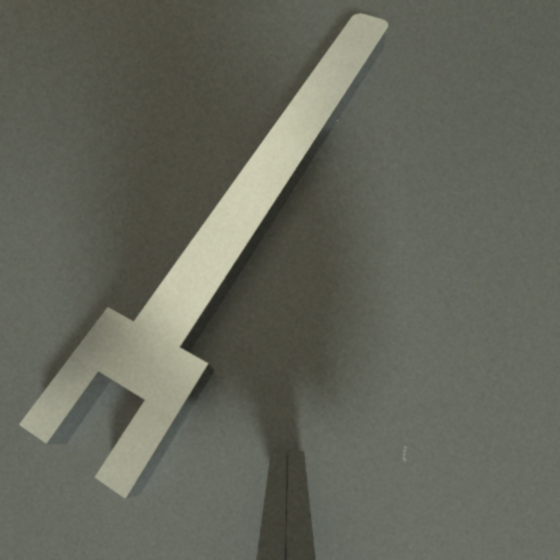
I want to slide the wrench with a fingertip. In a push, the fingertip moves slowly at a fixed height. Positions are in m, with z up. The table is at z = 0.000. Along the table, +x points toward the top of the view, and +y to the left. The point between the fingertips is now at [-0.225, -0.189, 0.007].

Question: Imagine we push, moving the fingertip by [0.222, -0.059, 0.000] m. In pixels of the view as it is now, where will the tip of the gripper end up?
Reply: [394, 9]

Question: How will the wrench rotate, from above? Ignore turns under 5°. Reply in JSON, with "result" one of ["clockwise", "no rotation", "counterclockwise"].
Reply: {"result": "no rotation"}

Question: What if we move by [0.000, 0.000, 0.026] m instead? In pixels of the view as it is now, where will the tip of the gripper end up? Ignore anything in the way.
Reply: [285, 470]
